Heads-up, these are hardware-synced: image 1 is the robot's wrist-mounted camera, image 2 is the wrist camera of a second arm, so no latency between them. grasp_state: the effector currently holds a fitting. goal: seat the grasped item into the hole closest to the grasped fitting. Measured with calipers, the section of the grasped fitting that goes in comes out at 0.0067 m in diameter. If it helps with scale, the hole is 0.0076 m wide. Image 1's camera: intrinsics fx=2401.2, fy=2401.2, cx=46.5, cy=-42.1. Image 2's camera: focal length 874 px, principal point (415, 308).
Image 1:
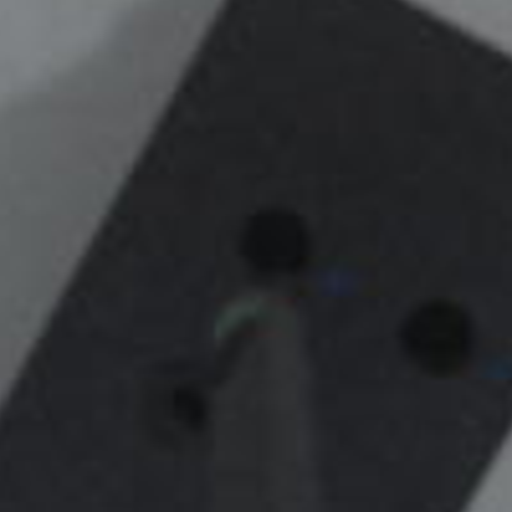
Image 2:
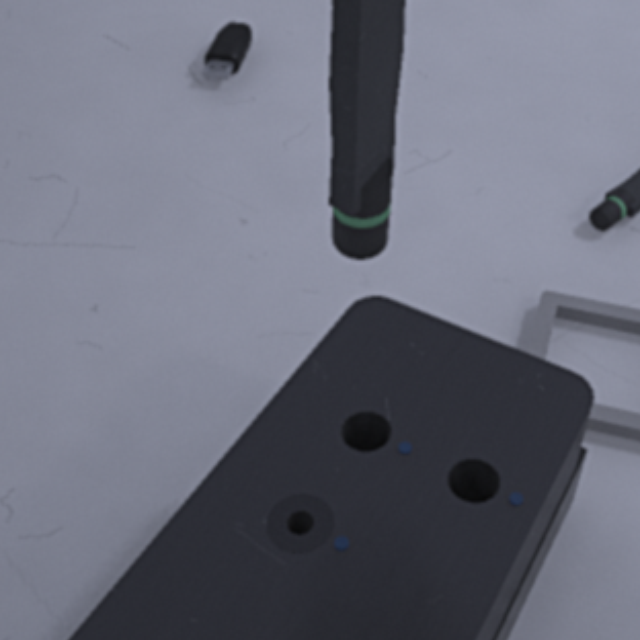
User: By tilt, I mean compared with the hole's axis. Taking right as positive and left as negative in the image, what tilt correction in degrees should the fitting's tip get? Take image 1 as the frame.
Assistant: 3°
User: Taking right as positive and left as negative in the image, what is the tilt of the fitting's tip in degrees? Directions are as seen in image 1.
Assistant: -3°
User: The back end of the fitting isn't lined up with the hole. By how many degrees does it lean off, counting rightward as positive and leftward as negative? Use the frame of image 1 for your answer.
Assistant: +3°
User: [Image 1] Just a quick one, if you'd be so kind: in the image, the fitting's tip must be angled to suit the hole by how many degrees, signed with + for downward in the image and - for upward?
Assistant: +6°
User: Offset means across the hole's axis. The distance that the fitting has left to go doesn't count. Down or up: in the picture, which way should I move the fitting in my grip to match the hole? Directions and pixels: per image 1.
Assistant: up
